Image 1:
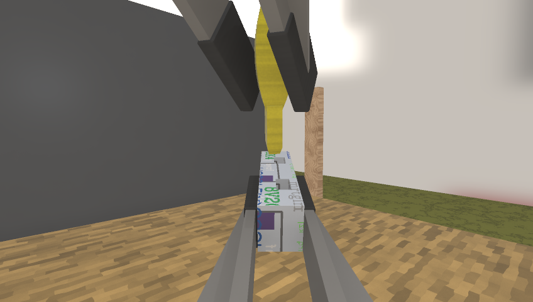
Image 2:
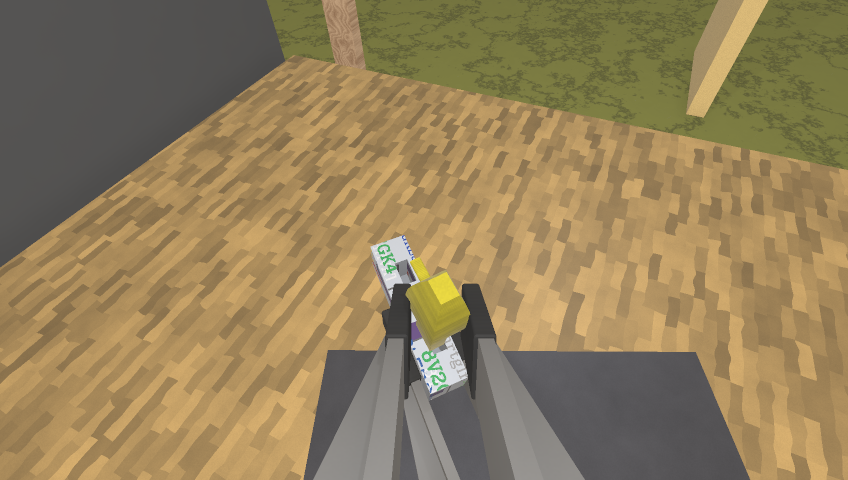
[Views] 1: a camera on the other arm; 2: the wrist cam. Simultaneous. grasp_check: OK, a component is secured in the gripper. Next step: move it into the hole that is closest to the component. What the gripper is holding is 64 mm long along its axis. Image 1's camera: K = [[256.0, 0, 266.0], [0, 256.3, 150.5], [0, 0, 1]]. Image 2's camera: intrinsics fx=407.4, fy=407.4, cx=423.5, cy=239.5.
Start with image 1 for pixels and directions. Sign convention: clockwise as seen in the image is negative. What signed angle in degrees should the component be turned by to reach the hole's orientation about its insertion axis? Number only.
-5

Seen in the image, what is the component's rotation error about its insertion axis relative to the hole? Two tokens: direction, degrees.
anticlockwise 5

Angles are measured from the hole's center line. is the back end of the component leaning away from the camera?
no

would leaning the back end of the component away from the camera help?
yes

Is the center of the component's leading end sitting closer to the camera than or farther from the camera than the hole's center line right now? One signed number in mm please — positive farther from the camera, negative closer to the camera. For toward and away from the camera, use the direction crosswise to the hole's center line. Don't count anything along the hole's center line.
-2.2

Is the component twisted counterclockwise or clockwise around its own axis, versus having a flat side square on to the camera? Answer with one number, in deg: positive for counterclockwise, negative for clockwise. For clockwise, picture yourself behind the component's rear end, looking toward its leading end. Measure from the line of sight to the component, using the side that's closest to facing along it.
6

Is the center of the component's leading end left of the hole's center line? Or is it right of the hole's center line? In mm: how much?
4.8 mm left

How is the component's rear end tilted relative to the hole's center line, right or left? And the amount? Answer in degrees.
1 deg left

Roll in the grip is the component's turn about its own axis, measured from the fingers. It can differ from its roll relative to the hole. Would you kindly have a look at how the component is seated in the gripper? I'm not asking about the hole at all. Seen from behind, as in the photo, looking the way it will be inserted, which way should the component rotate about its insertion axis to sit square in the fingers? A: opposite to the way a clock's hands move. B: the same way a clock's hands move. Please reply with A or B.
B

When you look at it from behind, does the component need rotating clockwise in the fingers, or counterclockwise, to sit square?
clockwise
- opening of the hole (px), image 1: (283, 184)
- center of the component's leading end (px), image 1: (273, 150)
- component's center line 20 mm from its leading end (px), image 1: (273, 107)
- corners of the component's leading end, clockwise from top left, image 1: (267, 147), (277, 147), (279, 153), (269, 154)
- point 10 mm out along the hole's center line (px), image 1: (283, 164)
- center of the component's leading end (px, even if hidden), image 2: (429, 336)
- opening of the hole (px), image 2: (434, 338)
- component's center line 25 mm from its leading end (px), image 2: (433, 321)
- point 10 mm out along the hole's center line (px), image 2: (436, 332)
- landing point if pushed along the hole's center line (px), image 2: (427, 346)
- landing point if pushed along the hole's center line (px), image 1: (273, 185)

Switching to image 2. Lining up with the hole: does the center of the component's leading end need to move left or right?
right

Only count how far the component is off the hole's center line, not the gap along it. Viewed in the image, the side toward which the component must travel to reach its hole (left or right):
Right
